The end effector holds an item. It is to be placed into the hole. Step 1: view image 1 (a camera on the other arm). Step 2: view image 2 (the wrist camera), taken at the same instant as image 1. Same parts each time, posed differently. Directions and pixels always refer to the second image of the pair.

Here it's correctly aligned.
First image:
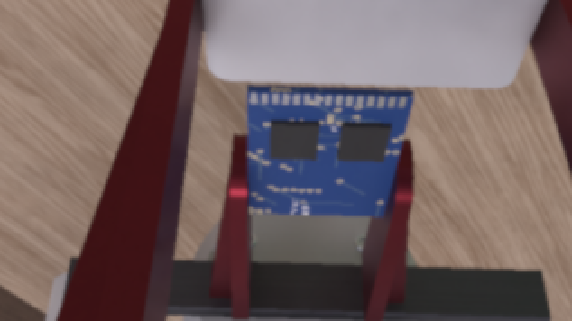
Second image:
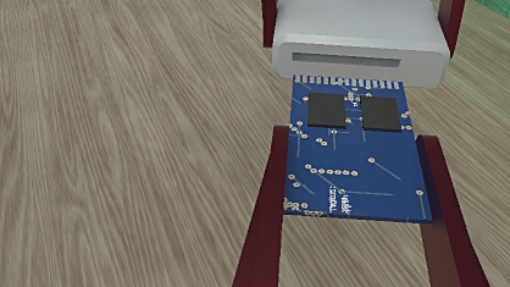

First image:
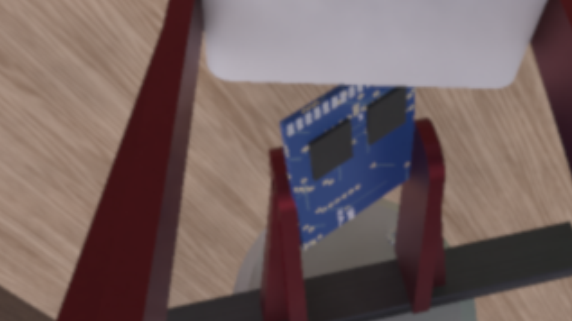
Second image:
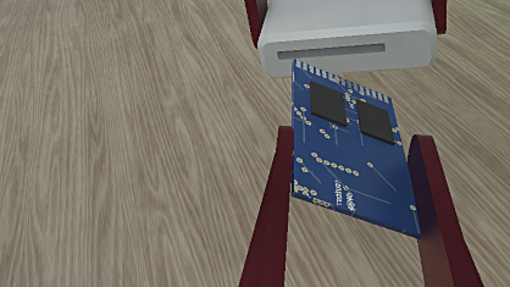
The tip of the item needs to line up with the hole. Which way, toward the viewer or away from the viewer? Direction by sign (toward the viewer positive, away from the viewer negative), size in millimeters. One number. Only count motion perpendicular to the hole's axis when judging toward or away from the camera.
+2
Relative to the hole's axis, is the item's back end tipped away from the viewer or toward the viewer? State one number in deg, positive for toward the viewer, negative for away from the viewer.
+3
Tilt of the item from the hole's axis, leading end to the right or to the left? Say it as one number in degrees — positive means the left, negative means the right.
+6
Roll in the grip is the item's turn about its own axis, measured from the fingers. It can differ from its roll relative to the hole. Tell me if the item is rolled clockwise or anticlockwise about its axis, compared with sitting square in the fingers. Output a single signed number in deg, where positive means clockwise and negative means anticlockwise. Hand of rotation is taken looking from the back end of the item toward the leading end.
+22
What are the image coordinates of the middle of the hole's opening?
x=330, y=51
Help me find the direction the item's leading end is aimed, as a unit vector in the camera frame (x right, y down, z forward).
[0.00, -0.58, 0.81]
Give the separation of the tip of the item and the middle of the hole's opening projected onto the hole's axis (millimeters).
12 mm

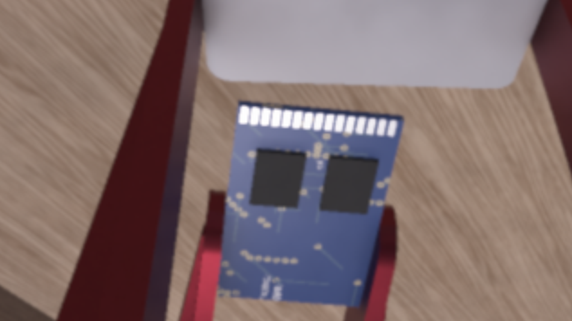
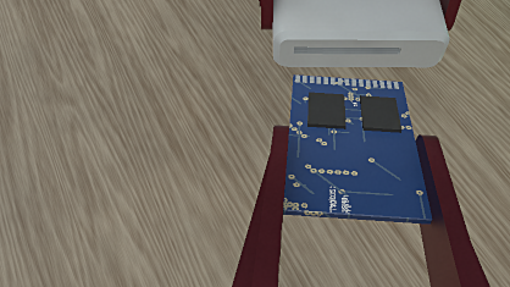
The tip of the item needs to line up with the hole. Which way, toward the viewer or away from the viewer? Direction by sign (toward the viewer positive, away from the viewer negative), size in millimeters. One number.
-3
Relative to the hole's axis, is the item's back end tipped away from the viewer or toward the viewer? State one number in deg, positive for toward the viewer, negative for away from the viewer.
+20
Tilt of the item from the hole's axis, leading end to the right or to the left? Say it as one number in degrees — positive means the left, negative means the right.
-1
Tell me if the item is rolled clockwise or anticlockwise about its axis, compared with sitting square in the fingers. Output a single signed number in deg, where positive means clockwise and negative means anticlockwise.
0
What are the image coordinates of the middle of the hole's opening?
x=347, y=50
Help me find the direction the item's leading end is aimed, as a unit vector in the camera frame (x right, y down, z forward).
[0.04, -0.58, 0.81]
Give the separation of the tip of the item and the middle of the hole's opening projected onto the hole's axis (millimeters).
14 mm
